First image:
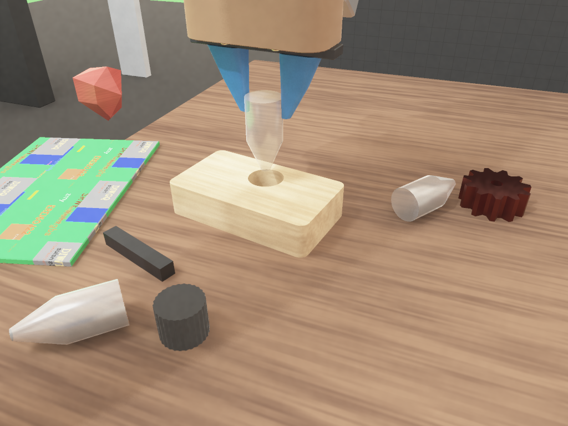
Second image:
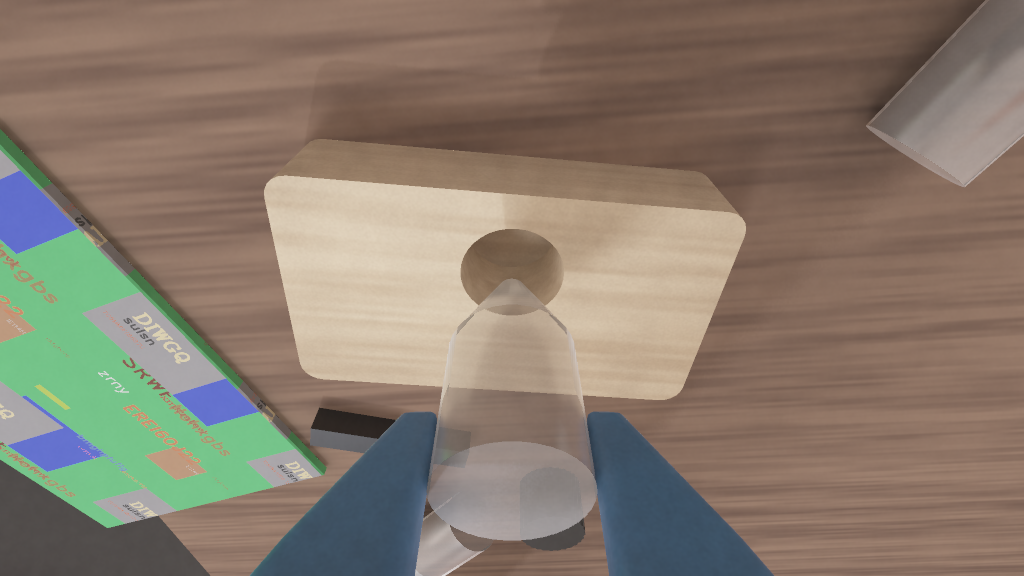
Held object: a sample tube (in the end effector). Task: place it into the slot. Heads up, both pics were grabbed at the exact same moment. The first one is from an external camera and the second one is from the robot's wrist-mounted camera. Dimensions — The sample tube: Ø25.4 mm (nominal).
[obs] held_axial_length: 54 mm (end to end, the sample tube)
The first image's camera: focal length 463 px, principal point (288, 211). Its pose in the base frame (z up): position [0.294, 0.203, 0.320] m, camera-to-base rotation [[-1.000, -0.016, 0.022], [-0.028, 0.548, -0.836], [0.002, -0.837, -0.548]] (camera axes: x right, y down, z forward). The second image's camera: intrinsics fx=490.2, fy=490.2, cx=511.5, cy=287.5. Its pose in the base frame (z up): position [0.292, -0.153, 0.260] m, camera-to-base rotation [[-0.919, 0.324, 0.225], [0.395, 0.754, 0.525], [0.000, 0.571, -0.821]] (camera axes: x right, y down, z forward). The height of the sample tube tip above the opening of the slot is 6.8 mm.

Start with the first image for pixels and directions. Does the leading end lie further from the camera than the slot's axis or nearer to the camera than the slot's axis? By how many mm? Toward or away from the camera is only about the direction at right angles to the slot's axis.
0.3 mm further
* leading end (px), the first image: (265, 169)
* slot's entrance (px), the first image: (265, 177)
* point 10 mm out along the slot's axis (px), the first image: (265, 165)
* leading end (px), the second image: (511, 289)
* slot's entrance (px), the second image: (512, 274)
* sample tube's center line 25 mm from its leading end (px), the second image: (511, 362)
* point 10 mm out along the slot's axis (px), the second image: (512, 298)
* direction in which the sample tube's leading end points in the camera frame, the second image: [0.00, -0.57, 0.82]
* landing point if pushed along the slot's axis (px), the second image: (511, 274)
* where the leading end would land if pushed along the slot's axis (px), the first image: (265, 177)
